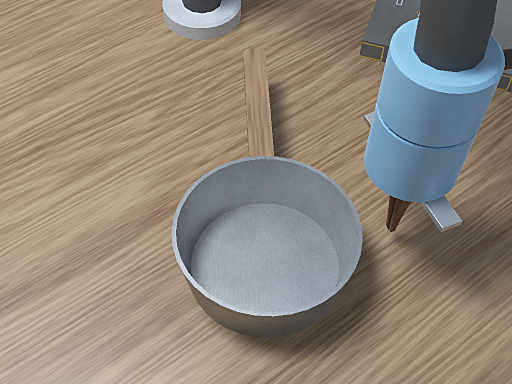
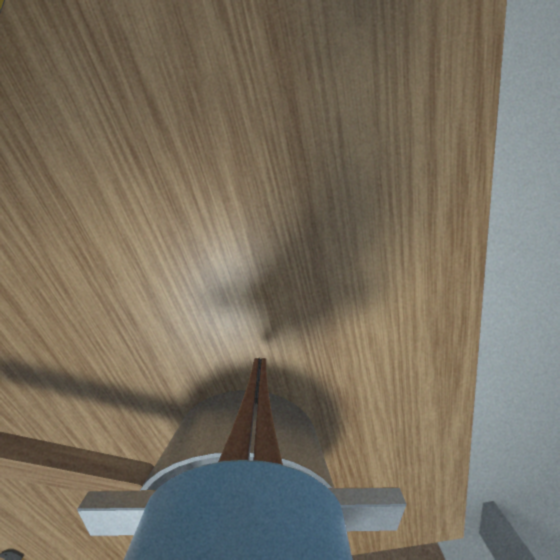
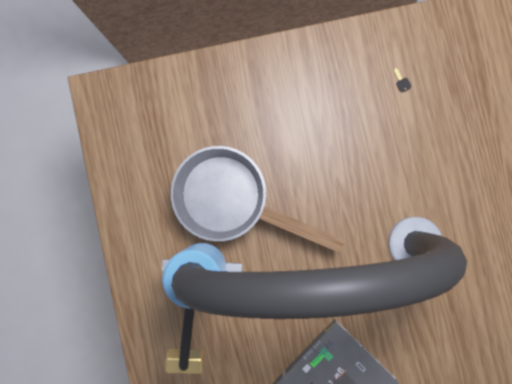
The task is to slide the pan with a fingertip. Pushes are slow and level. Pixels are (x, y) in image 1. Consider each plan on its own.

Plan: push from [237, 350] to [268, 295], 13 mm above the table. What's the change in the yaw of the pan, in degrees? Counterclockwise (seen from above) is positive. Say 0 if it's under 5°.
9

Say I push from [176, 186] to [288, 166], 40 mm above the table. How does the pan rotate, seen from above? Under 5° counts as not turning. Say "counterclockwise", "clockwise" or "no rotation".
clockwise

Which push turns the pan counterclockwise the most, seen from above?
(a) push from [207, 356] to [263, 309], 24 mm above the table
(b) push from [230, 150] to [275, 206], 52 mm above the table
(a)

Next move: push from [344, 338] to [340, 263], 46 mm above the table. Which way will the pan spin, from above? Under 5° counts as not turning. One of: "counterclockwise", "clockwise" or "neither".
counterclockwise

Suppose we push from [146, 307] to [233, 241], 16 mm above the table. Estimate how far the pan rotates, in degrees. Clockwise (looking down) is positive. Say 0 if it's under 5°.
11

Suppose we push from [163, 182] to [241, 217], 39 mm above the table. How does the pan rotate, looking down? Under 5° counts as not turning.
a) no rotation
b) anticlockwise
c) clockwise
a

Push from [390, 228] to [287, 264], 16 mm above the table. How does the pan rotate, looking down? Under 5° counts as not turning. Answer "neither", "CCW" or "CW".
CW

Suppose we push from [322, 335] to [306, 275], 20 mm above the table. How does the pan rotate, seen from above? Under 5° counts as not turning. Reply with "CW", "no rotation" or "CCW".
CCW

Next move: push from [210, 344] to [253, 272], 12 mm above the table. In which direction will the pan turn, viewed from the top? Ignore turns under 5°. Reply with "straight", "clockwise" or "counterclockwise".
straight

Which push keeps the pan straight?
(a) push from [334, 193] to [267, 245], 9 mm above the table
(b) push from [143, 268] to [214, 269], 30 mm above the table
(a)
